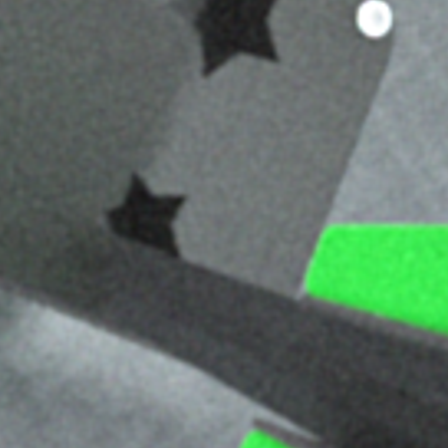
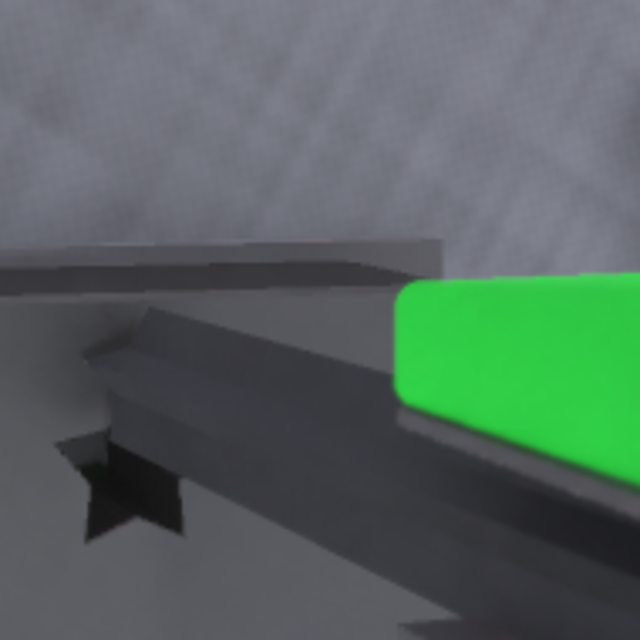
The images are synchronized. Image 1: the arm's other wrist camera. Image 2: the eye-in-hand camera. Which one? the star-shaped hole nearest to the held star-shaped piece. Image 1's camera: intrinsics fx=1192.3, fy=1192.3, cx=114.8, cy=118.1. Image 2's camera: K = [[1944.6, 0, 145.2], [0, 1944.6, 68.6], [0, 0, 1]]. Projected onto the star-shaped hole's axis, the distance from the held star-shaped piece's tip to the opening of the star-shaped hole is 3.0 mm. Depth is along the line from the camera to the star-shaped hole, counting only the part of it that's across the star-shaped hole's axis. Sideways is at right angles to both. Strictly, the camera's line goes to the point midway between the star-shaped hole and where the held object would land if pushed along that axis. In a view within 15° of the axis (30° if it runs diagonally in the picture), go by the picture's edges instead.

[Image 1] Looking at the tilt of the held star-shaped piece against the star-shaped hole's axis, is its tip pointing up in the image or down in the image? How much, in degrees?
1.2 degrees up

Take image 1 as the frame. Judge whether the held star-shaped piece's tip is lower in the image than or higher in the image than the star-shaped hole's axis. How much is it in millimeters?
7.5 mm lower

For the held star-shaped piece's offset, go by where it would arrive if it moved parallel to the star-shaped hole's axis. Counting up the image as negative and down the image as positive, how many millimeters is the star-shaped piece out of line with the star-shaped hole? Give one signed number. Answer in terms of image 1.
+7.5 mm

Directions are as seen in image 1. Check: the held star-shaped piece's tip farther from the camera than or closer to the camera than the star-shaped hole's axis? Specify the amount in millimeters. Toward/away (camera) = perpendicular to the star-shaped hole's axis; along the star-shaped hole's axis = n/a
0.8 mm closer

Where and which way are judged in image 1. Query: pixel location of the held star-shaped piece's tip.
(130, 279)

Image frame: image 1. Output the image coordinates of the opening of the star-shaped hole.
(144, 223)

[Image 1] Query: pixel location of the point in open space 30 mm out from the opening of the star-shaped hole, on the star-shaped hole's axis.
(241, 246)

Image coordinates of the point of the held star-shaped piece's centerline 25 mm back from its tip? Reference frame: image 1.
(204, 313)

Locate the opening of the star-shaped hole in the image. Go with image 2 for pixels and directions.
(136, 467)

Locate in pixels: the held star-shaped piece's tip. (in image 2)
(149, 378)

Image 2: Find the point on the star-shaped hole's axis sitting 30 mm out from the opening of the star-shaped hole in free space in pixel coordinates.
(284, 556)

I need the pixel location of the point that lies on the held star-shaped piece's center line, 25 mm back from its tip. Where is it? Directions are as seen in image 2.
(274, 426)

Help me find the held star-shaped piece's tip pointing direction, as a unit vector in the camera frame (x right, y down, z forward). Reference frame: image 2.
[-0.33, 0.02, 0.94]

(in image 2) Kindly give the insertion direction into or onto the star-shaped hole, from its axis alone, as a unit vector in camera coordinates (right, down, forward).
[-0.33, 0.00, 0.95]

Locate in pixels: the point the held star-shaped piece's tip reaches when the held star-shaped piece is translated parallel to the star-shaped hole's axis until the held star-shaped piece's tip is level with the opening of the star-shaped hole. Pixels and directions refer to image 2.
(137, 373)

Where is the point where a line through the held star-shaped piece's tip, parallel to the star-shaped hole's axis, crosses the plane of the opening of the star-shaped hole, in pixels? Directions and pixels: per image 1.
(122, 277)
